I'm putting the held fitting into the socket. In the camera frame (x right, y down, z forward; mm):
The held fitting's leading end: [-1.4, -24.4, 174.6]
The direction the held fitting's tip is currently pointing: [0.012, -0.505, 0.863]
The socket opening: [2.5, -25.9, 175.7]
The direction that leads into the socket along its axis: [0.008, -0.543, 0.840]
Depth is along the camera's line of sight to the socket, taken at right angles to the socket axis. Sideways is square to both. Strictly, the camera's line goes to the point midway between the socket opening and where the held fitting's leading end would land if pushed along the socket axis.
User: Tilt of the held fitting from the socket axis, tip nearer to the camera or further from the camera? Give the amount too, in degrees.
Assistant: Further, 3 degrees
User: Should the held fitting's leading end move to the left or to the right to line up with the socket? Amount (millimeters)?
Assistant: Right, 4 mm
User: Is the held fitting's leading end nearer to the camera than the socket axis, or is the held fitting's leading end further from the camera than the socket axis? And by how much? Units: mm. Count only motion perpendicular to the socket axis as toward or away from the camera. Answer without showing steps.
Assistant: Further, 1 mm
